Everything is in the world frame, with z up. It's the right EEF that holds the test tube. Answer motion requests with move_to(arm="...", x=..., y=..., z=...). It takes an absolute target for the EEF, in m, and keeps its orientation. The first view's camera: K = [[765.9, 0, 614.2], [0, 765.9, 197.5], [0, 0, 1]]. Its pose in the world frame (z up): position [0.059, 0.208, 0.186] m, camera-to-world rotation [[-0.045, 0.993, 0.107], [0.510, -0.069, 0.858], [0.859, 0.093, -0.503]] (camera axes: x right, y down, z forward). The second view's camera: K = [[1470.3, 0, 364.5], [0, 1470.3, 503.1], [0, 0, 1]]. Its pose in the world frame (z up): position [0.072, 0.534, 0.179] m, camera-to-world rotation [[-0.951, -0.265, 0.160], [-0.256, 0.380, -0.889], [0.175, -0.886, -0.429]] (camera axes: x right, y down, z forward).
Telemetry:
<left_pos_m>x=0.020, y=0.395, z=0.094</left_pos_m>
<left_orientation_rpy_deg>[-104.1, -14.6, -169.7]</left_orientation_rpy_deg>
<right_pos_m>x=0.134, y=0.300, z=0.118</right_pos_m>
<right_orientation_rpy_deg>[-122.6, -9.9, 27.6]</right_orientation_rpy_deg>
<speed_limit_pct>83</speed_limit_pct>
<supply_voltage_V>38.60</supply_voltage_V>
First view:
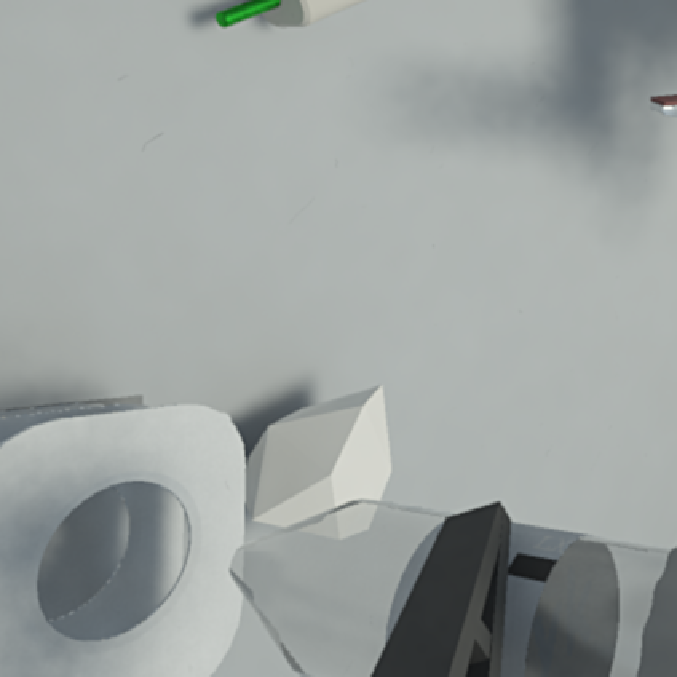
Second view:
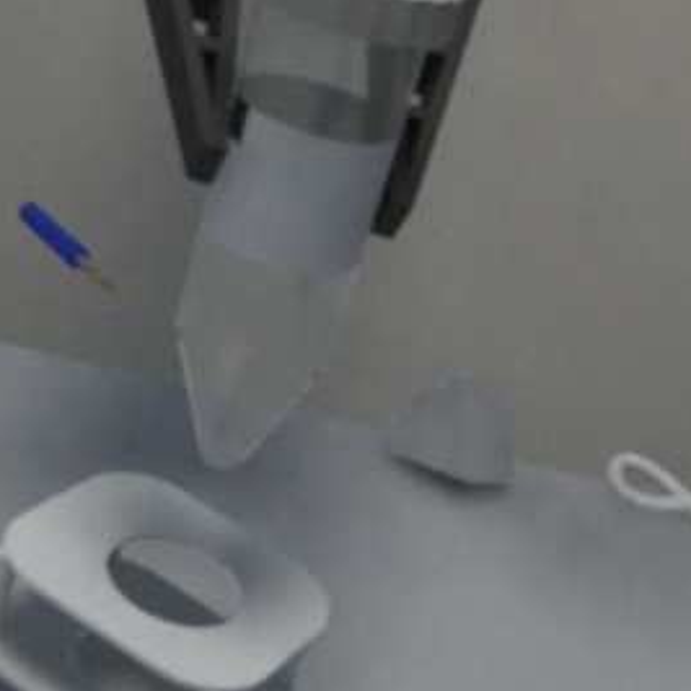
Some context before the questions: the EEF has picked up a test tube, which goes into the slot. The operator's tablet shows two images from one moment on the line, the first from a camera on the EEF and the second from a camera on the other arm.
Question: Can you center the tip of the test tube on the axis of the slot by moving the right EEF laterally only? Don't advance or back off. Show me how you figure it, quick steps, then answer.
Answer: Now at x=0.134, y=0.300, z=0.118
Move by x=0.000, y=-0.005, z=0.000
x: 0.134 + 0.000 = 0.134
y: 0.300 - 0.005 = 0.295
z: 0.118 + 0.000 = 0.118
=> move_to(arm="right", x=0.134, y=0.295, z=0.118)
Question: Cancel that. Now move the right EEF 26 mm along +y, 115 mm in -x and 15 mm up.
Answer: move_to(arm="right", x=0.019, y=0.326, z=0.133)
